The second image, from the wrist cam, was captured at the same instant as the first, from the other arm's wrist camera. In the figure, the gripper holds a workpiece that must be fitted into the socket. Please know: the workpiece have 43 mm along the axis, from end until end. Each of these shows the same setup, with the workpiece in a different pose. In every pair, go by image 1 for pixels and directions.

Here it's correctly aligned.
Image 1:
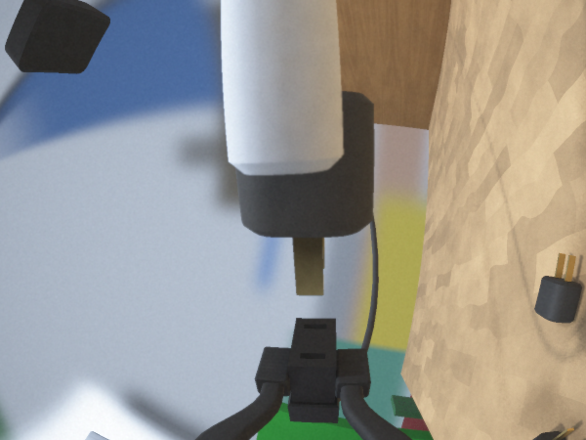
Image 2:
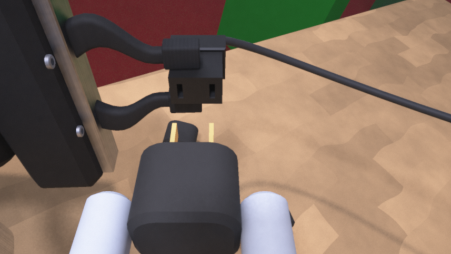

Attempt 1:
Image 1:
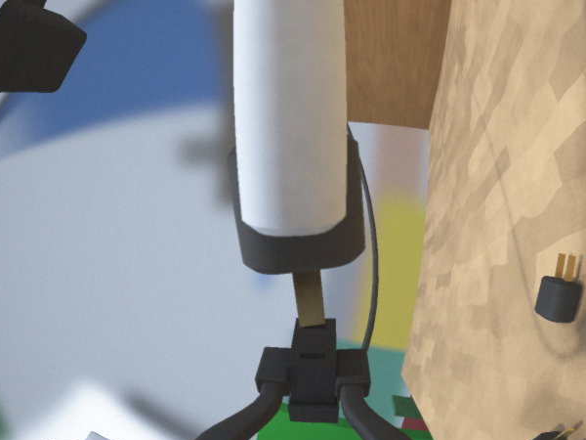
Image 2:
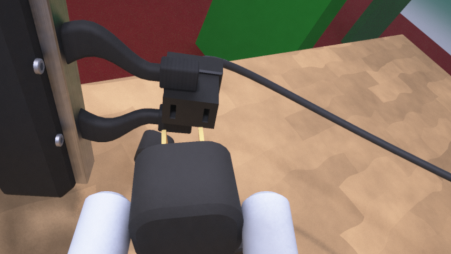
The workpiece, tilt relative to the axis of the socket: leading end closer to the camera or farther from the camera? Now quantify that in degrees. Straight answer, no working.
Closer, 7 deg
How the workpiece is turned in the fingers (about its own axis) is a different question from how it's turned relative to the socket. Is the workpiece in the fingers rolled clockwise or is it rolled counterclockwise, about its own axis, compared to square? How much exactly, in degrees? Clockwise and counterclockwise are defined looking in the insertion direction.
0 deg
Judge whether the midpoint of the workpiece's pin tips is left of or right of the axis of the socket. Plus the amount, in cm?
Left, 0.1 cm
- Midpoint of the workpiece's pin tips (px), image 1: (310, 311)
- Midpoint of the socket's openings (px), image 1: (314, 340)
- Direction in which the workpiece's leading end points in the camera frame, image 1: [0.11, 0.96, 0.27]

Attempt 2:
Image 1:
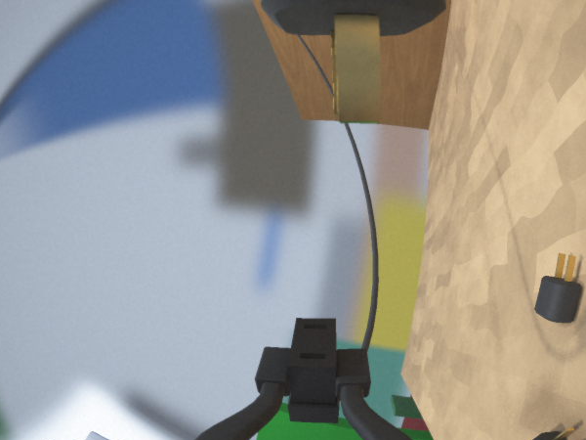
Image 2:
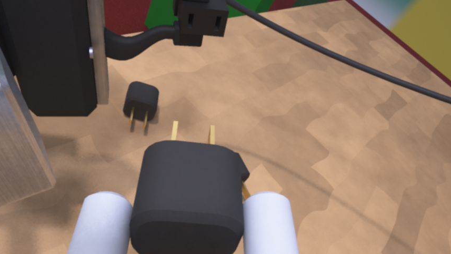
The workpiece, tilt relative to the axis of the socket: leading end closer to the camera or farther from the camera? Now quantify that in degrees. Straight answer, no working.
Farther, 9 deg
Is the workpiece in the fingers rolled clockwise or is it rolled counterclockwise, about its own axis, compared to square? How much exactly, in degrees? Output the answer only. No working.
Clockwise, 9 deg
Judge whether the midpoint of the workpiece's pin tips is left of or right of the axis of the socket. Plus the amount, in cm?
Right, 0.9 cm
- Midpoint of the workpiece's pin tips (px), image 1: (354, 118)
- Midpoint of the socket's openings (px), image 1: (314, 340)
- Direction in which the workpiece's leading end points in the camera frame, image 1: [0.05, 0.86, 0.52]

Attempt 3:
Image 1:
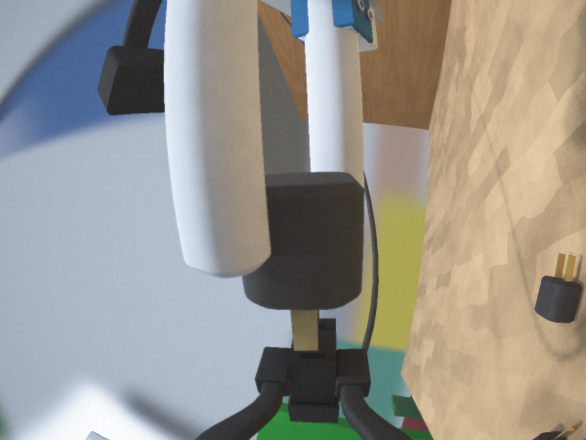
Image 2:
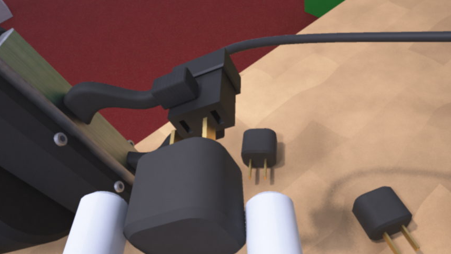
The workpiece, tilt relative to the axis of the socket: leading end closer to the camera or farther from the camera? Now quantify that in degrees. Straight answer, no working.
Closer, 4 deg
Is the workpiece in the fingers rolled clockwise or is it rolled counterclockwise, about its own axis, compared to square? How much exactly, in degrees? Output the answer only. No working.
Counterclockwise, 27 deg
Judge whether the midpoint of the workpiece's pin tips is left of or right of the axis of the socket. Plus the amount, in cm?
Left, 0.2 cm
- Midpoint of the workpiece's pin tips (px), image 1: (307, 334)
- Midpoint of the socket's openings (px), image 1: (314, 340)
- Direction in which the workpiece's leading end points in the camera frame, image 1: [0.05, 0.95, 0.31]

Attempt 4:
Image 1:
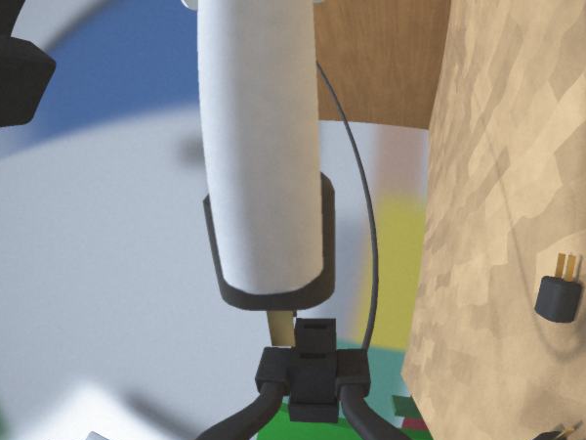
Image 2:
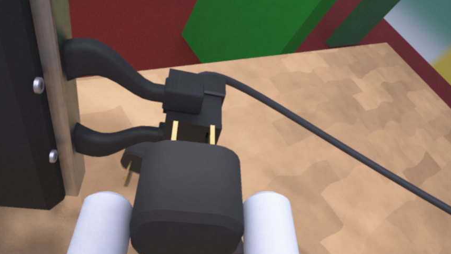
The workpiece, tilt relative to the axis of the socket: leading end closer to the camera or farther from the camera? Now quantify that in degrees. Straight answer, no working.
0 deg
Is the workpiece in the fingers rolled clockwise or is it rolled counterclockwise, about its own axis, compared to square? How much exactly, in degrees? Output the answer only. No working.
Clockwise, 9 deg
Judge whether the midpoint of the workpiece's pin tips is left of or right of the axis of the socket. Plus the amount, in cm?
Left, 0.8 cm
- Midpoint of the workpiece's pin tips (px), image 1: (285, 330)
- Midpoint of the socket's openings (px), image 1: (314, 340)
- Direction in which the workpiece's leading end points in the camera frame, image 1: [0.04, 0.93, 0.38]

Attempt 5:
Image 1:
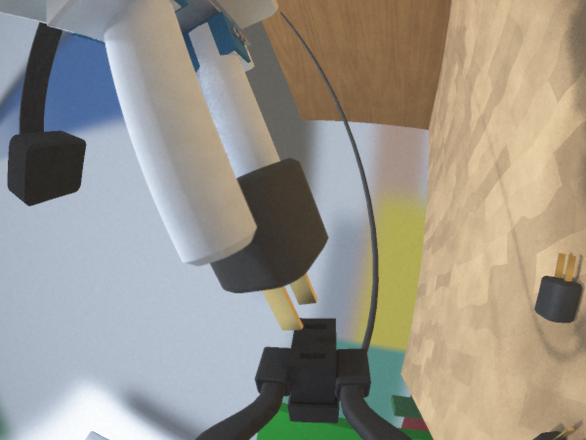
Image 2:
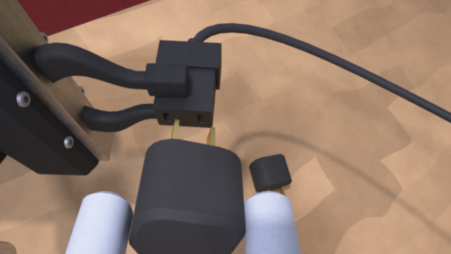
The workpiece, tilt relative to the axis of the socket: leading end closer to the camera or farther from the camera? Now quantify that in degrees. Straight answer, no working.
Closer, 7 deg
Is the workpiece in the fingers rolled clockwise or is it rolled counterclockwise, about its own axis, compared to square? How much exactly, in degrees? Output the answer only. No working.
Clockwise, 16 deg
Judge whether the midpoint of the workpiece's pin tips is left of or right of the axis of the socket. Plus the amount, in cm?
Left, 0.3 cm
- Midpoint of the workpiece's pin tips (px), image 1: (301, 315)
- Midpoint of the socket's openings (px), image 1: (314, 340)
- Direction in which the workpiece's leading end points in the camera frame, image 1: [0.36, 0.90, 0.26]
